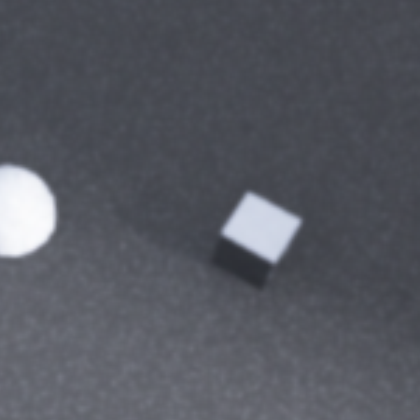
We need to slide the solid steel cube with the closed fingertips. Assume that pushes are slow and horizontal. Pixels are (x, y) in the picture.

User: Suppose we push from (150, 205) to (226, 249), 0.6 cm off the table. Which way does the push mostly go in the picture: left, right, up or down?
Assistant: right

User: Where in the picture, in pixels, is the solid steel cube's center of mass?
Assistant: (255, 241)

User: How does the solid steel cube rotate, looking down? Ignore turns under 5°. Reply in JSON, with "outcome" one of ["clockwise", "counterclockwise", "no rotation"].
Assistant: {"outcome": "counterclockwise"}
